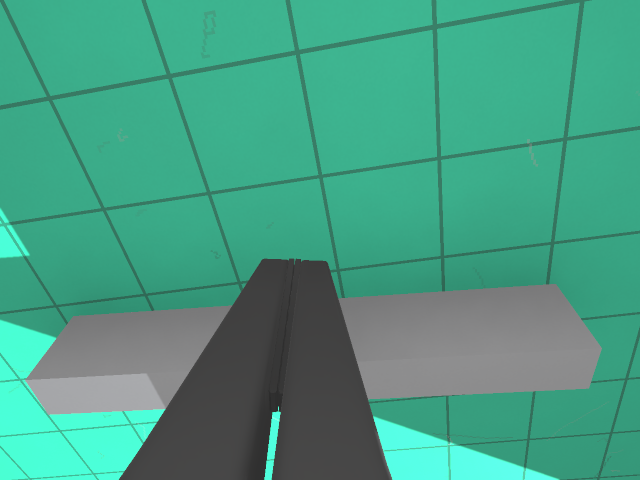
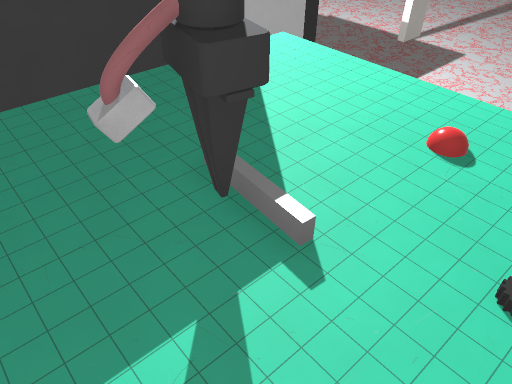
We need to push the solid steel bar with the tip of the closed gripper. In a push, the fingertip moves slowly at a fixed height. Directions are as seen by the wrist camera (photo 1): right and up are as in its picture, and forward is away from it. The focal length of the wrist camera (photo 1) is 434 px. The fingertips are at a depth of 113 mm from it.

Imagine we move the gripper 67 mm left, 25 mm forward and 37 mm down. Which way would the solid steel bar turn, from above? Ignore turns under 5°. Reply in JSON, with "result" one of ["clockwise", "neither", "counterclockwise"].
{"result": "counterclockwise"}

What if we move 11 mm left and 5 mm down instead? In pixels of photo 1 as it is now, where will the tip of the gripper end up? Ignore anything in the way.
(252, 288)

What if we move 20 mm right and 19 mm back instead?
(383, 272)
